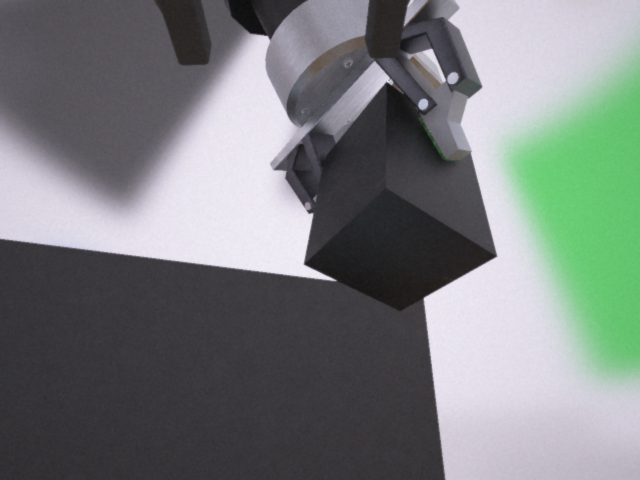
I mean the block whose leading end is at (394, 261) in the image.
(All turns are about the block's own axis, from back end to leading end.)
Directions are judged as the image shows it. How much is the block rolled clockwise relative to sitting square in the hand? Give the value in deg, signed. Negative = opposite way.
-6
